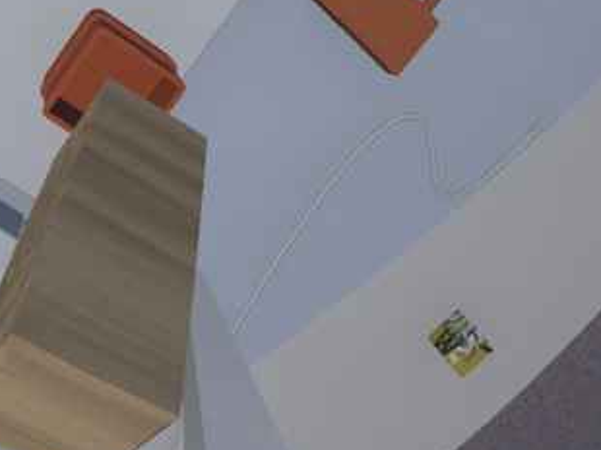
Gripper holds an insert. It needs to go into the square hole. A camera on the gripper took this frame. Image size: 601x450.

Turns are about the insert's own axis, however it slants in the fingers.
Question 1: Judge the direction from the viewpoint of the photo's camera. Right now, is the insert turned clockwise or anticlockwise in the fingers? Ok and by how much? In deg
28 degrees clockwise

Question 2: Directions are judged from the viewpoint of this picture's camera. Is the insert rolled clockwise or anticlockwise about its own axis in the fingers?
Clockwise

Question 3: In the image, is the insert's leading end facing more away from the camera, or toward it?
Away

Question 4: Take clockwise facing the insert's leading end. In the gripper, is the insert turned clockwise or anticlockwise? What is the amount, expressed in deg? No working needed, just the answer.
28 degrees anticlockwise

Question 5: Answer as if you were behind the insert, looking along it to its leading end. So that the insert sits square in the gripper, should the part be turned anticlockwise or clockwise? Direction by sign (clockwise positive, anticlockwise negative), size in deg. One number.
-28
